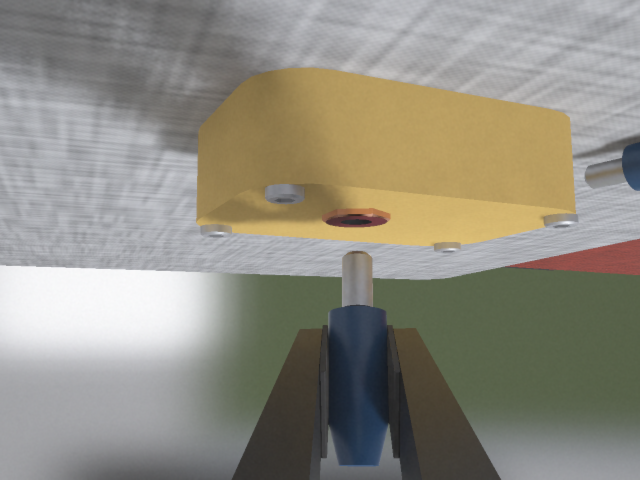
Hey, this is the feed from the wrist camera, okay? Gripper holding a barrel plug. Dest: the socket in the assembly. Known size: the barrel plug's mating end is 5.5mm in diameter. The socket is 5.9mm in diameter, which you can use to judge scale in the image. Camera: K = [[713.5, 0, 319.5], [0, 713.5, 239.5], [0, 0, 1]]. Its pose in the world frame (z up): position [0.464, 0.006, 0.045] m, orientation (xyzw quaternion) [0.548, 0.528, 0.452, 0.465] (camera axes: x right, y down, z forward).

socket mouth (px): [356, 221]
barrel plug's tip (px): [357, 254]
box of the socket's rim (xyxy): [340, 218, 371, 224]
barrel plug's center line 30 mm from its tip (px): [358, 423]
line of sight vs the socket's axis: 79°
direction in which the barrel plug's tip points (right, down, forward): [0.01, -0.94, 0.34]
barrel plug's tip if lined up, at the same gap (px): [356, 256]
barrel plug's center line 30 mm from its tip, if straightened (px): [359, 423]
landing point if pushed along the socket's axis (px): [356, 218]
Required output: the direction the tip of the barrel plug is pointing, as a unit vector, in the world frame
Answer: [0.18, 0.01, -0.98]
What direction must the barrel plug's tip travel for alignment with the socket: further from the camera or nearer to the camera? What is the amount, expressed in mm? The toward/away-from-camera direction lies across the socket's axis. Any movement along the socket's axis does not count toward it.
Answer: further, 3.0 mm
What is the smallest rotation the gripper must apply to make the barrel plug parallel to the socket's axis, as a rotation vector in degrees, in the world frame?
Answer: [0, 11, 0]
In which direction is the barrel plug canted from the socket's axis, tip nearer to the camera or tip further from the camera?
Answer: further
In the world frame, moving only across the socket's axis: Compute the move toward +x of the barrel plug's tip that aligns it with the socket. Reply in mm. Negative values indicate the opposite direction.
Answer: 3.0
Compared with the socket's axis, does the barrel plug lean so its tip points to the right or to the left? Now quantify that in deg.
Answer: 0°
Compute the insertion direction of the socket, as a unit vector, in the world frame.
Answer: [0.00, 0.00, -1.00]
